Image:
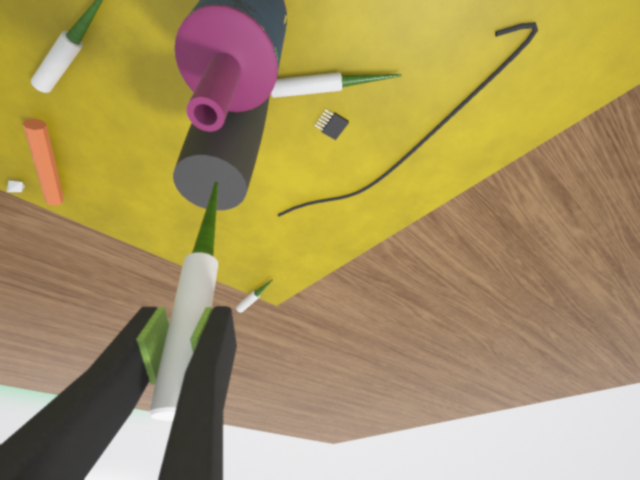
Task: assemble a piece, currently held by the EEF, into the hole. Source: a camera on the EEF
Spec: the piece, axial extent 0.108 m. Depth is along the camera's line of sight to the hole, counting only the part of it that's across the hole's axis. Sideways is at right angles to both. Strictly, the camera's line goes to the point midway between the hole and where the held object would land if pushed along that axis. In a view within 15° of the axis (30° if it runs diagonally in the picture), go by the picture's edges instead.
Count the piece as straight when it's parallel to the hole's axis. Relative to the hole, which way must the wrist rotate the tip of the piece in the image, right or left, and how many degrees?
Right, 4 degrees
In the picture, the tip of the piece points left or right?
left
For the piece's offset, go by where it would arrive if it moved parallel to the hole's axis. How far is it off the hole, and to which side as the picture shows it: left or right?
15.1 mm to the right
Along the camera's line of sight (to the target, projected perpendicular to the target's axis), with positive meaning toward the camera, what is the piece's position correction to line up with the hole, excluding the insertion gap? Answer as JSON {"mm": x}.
{"mm": 29.2}
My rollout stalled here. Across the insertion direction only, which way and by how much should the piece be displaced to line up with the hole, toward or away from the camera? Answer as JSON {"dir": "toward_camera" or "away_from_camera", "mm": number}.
{"dir": "toward_camera", "mm": 29.2}
